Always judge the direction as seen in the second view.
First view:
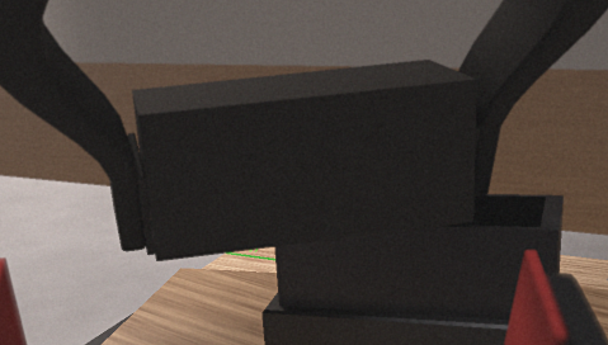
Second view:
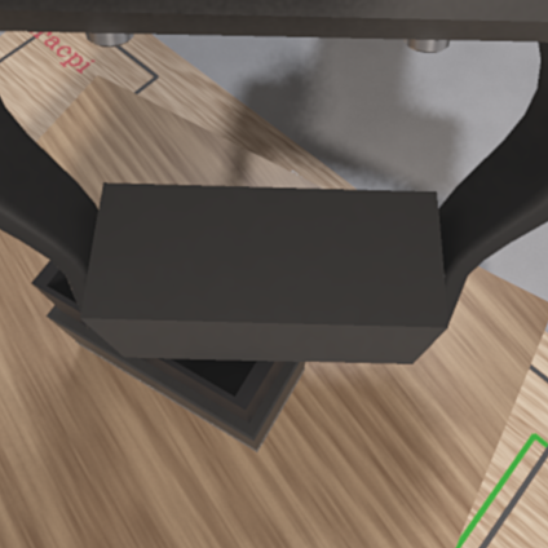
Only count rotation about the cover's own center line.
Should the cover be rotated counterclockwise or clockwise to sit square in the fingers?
counterclockwise

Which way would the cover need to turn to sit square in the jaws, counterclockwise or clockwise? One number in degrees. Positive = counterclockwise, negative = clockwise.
2.1
